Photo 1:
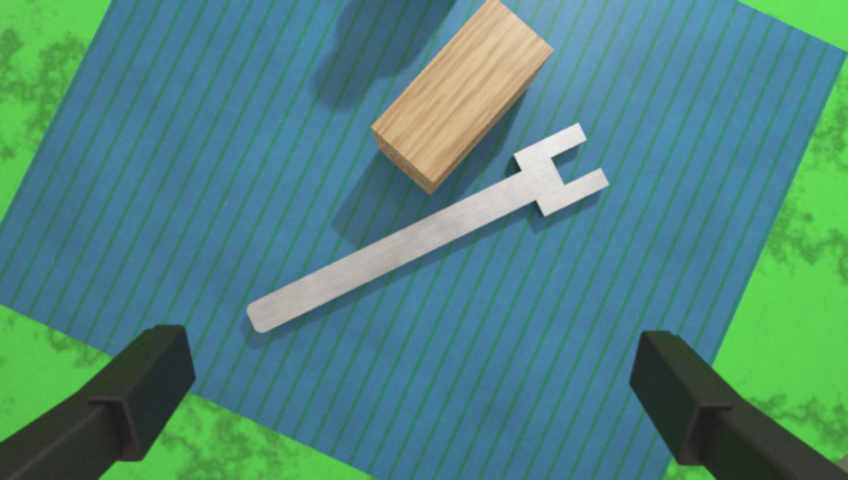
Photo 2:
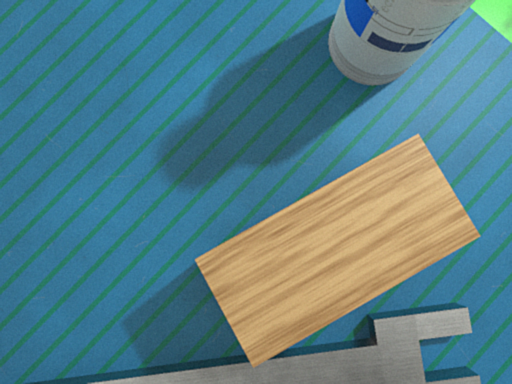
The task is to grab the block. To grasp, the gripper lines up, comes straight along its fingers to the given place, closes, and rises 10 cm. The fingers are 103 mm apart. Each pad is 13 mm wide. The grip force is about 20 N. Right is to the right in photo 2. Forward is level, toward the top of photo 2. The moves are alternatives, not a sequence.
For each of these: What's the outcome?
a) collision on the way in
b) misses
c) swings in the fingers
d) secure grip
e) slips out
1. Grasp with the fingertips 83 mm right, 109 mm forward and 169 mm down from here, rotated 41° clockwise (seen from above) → d
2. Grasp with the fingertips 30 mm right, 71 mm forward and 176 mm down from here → e
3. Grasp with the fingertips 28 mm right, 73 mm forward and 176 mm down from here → e
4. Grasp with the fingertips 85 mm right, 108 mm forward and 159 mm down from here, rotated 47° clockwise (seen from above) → d
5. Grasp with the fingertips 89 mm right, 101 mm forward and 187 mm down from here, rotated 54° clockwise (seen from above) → d
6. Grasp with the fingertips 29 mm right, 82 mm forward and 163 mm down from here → e
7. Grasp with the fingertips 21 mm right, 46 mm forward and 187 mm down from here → b
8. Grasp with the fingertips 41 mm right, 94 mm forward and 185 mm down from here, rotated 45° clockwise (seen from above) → d
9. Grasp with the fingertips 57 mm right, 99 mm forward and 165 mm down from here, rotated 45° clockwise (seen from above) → d
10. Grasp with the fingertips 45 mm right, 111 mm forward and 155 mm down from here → a
